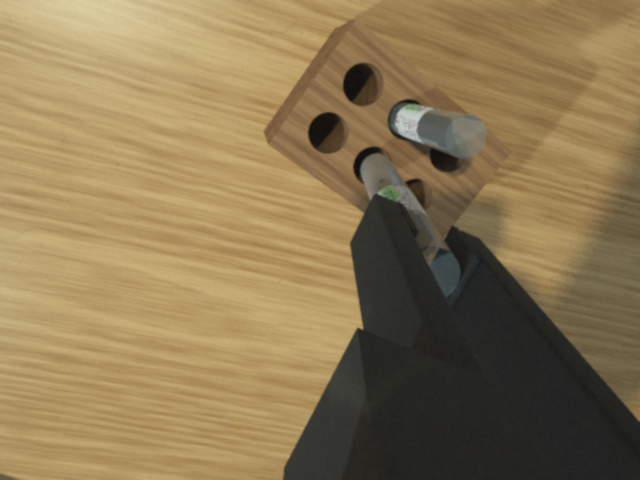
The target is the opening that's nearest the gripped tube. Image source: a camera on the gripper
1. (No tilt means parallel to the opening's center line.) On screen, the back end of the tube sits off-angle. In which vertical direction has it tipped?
Down

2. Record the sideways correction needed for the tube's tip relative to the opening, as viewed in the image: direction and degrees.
Left, 8°

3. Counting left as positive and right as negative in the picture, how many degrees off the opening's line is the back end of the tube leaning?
8°

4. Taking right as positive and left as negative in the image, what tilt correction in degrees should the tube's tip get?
-8°
